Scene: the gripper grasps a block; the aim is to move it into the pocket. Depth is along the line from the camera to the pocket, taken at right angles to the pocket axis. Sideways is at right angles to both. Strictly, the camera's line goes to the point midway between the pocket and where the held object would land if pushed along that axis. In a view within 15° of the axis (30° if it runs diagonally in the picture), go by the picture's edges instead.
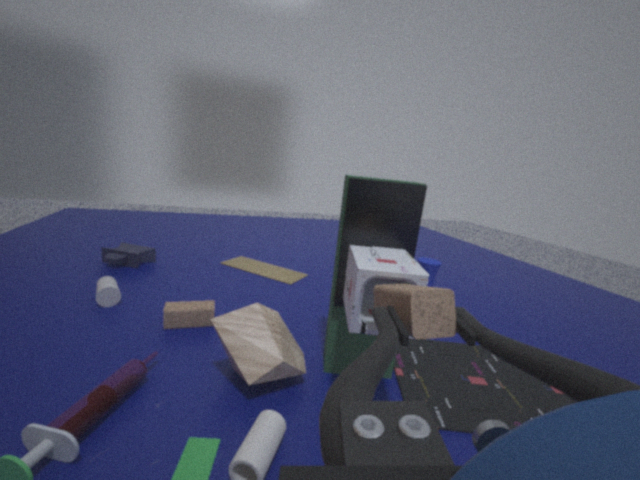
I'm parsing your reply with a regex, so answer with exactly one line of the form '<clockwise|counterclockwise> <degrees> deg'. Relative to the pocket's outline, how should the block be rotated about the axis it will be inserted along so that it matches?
clockwise 6 deg

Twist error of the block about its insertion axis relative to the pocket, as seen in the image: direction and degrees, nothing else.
counterclockwise 6°

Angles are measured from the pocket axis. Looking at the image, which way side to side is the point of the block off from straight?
Left

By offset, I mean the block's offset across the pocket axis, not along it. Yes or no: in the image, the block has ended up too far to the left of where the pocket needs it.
No

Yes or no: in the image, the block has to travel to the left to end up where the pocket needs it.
Yes

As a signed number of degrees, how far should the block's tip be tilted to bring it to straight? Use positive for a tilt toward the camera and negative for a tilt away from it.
+12°

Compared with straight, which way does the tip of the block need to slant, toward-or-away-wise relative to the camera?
Toward the camera

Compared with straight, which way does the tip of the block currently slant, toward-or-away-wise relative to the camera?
Away from the camera

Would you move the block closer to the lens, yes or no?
No

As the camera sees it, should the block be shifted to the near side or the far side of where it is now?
the far side

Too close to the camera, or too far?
Too close.
